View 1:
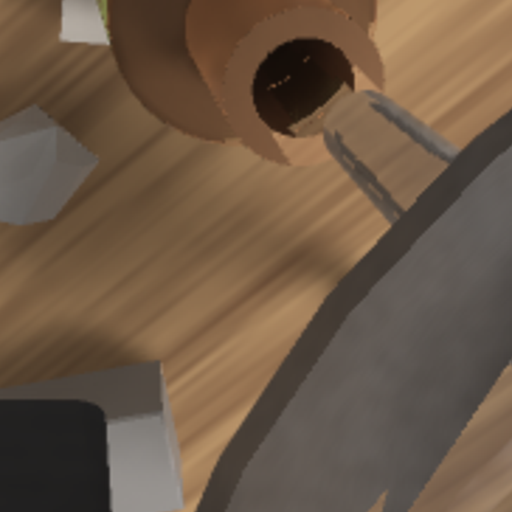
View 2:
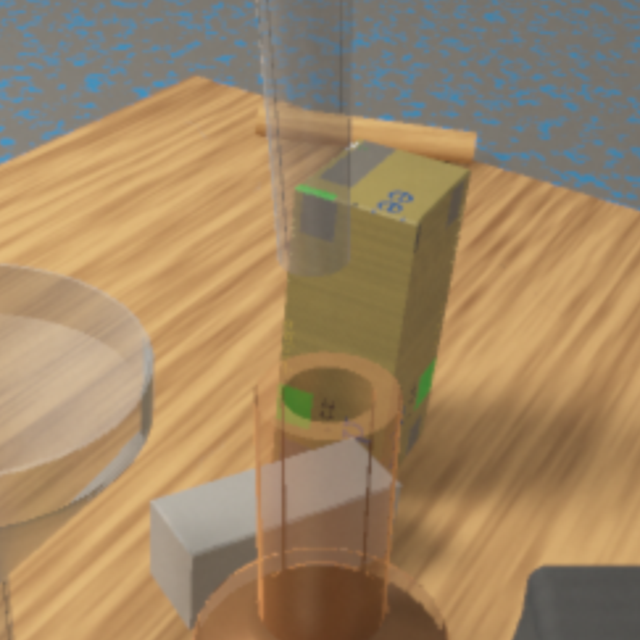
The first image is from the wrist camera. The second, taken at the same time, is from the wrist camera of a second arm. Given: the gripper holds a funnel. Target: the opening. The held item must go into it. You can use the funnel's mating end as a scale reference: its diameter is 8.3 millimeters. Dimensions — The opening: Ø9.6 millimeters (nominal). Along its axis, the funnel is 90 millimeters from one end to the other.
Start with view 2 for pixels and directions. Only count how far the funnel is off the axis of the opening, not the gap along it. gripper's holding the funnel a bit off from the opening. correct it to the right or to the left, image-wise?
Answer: to the right
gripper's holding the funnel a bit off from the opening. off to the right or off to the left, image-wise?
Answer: to the left
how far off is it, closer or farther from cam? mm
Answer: closer, 1 mm
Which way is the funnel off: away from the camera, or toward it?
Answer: toward
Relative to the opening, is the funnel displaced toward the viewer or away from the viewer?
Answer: Toward the viewer
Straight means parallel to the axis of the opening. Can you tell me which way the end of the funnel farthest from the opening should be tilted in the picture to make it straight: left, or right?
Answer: Right
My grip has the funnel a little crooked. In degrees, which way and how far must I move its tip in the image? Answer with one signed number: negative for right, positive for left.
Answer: 3°
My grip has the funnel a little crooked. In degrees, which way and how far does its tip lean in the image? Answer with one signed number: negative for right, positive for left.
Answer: -3°
